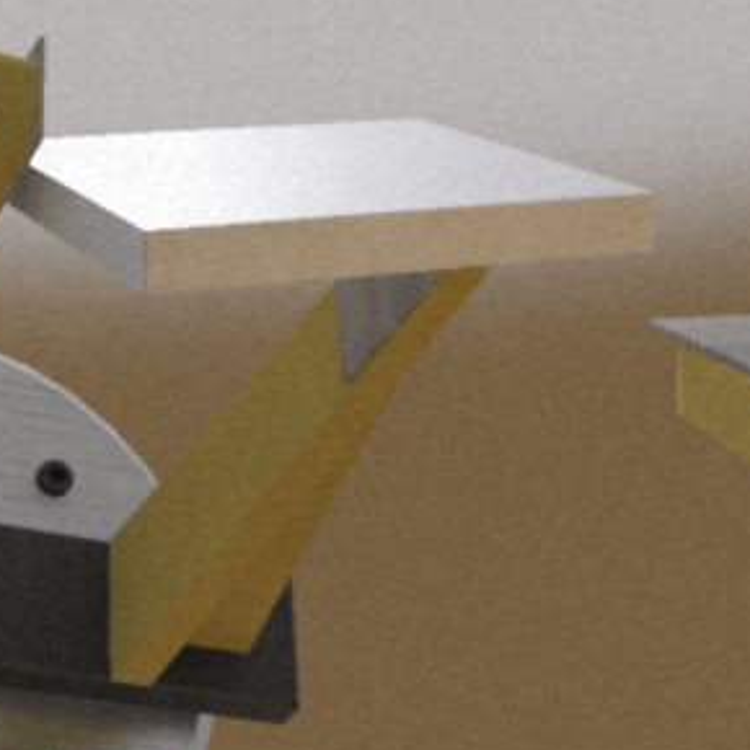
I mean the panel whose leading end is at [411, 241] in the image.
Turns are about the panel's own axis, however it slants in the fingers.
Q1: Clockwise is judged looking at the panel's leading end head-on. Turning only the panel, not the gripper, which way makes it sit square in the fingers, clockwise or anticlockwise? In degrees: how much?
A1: 16° clockwise
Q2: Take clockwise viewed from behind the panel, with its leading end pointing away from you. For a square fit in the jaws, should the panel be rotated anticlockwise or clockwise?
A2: Anticlockwise
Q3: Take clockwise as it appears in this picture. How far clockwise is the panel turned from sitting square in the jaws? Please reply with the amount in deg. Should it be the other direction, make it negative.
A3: -16
